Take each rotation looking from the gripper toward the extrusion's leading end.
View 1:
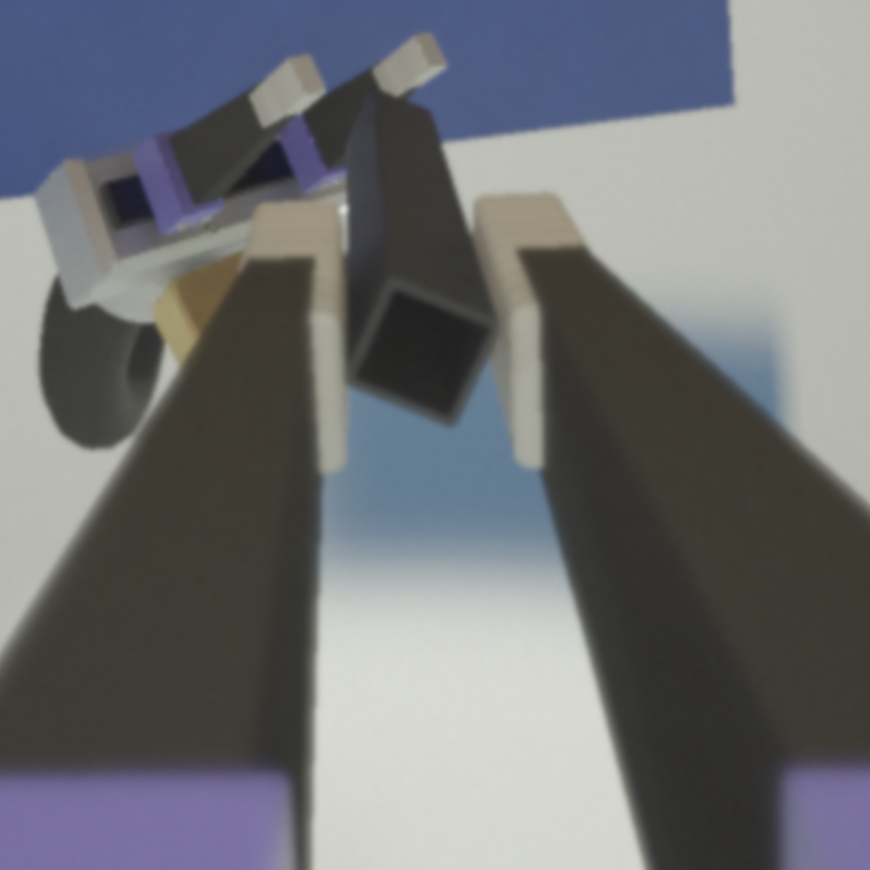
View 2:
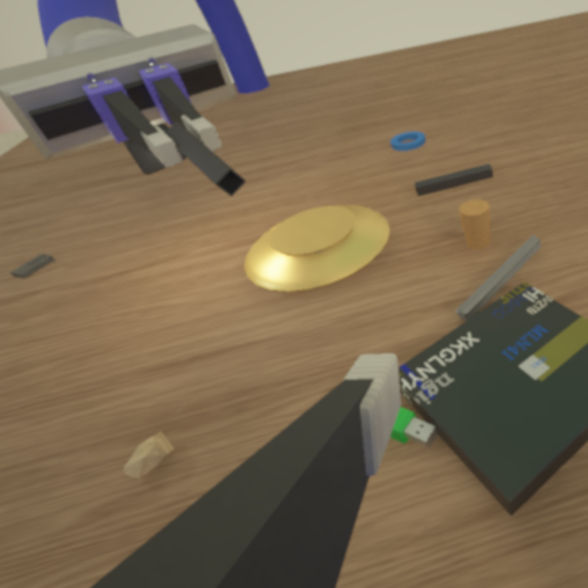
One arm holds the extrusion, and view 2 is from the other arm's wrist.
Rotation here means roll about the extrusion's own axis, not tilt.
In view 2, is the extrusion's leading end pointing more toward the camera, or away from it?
Toward
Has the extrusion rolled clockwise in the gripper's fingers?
Yes
